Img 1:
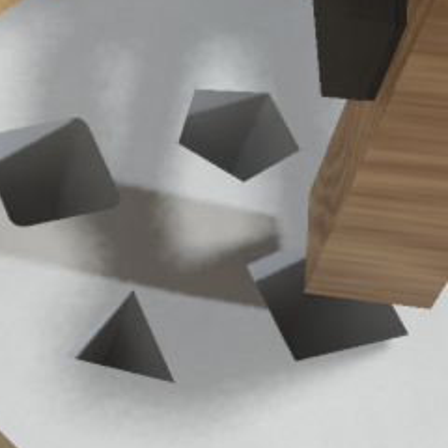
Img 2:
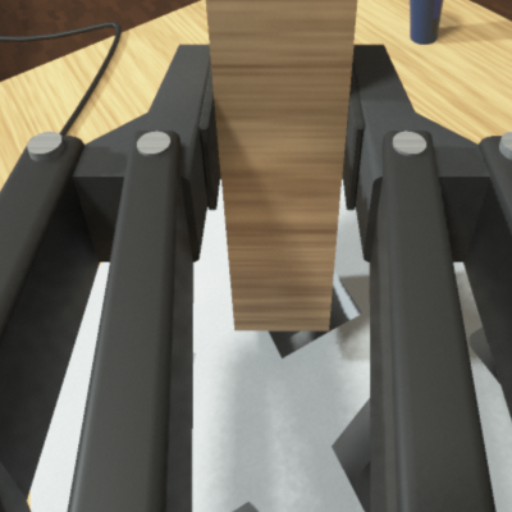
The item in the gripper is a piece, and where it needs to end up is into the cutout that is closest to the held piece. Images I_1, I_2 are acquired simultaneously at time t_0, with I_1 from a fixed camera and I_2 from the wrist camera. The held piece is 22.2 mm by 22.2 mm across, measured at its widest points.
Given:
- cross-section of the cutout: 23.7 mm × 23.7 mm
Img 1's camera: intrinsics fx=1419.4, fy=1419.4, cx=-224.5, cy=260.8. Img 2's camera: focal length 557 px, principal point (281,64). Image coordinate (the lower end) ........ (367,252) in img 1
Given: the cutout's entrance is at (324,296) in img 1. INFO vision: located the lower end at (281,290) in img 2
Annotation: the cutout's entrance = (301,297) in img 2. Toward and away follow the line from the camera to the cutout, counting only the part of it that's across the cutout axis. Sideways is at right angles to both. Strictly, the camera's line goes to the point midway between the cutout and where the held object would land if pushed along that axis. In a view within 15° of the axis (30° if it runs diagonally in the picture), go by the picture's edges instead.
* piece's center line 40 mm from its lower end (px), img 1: (427,129)
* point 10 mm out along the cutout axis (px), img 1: (342,269)
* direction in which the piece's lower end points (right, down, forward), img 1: [0.11, 0.50, 0.86]
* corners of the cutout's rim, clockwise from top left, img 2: (243,282), (317,244), (362,313), (281,359)
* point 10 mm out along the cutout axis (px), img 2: (298,276)
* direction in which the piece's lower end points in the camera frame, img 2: [0.00, 0.82, 0.57]
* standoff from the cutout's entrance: 11.1 mm
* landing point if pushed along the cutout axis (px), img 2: (285,312)
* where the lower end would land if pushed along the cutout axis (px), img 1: (347,282)
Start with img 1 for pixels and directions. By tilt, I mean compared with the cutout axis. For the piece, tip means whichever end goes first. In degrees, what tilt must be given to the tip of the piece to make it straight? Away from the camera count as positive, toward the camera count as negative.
-5.1°
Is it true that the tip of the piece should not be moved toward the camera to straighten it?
No
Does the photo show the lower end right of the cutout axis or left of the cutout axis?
right
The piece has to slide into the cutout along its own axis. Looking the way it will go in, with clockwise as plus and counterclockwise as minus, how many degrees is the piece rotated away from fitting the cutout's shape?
+26.7°
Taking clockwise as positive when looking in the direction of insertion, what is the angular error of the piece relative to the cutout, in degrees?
26.7°
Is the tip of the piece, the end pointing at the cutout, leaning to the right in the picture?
Yes
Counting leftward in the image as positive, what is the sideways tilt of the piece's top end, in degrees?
3.6°
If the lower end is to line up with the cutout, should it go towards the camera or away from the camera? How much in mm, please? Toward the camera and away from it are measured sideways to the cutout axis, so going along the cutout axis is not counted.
towards, 5.5 mm
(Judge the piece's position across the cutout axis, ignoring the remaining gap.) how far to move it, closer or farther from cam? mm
closer, 5.5 mm
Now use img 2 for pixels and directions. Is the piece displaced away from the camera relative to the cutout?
No
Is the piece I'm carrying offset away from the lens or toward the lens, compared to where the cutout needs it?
It's offset toward the lens.
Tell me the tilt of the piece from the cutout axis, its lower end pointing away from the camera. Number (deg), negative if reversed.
-2.4
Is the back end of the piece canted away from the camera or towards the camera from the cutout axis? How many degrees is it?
away, 2.4 deg
